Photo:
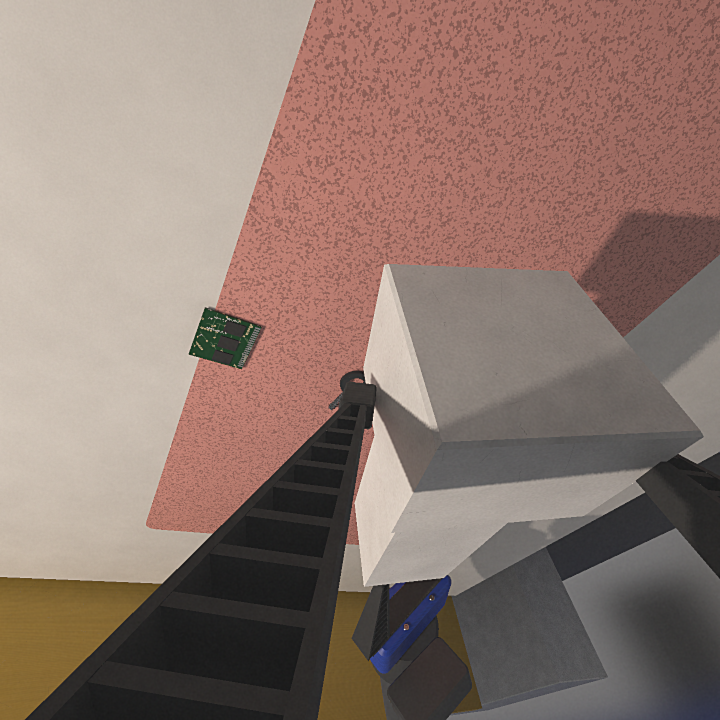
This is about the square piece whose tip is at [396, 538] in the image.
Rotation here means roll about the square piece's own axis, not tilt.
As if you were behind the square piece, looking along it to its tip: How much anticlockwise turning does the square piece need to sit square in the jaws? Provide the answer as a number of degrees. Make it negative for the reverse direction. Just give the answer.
-14
